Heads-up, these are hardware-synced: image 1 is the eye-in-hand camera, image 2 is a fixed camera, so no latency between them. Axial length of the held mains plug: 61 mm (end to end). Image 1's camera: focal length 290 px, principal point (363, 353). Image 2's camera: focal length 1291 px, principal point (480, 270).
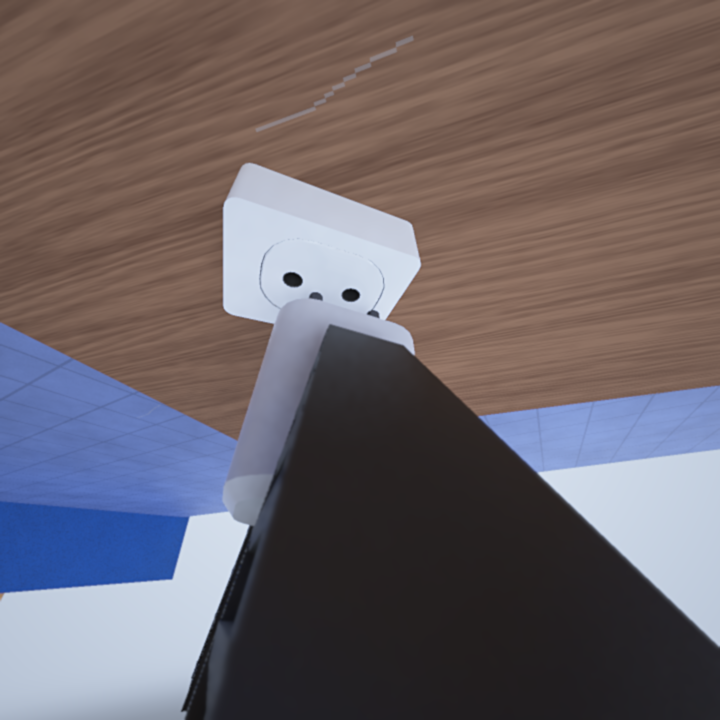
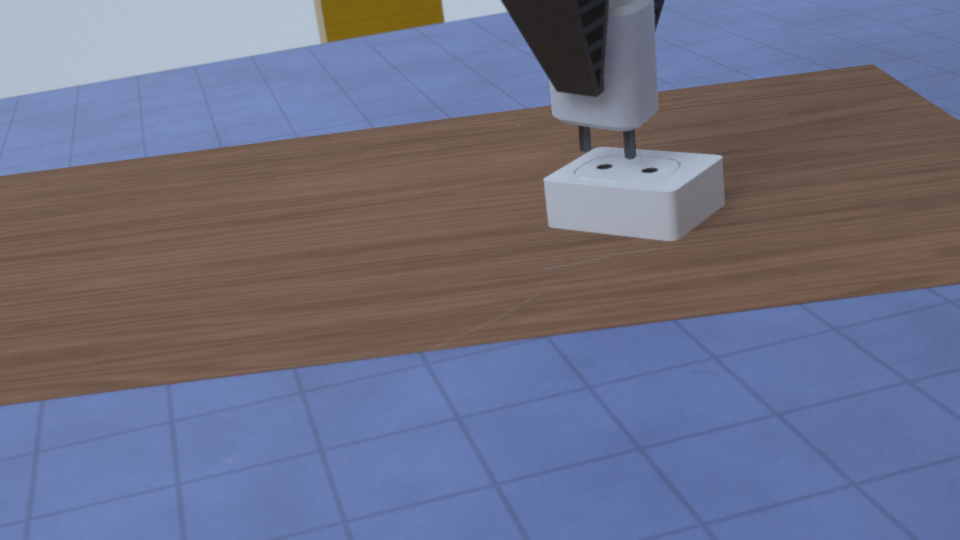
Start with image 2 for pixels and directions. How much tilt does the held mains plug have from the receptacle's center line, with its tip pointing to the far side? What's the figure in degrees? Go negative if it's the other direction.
7
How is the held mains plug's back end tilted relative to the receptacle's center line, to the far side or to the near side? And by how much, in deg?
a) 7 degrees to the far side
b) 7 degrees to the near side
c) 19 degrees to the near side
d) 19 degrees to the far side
b
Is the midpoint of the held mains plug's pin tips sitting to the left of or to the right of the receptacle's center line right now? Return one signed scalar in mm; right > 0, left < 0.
-6.5
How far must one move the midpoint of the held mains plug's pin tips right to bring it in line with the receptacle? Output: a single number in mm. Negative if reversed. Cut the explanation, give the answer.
6.5
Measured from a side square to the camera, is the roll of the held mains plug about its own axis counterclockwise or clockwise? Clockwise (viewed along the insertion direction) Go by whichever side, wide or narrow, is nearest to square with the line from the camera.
Clockwise
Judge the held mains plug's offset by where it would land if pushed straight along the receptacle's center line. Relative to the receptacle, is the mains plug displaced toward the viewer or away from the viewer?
Away from the viewer
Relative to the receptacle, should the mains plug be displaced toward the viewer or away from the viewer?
Toward the viewer
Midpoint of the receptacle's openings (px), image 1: (322, 287)
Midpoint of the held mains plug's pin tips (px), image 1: (345, 305)
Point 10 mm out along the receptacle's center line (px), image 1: (321, 310)
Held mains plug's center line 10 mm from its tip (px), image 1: (343, 327)
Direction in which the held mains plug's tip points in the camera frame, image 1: [0.01, -0.75, 0.66]
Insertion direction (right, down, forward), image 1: [-0.03, -0.82, 0.57]
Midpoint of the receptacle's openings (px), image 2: (626, 168)
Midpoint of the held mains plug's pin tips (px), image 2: (607, 154)
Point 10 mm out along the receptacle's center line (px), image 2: (624, 142)
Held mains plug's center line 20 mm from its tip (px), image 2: (604, 103)
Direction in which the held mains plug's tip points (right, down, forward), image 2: [0.11, 0.87, 0.47]
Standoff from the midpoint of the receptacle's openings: 5.0 mm
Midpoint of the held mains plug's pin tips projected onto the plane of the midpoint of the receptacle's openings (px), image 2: (609, 166)
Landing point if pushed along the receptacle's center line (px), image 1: (345, 294)
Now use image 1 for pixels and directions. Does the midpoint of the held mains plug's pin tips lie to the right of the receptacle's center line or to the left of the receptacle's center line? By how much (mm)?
Right, 7.4 mm
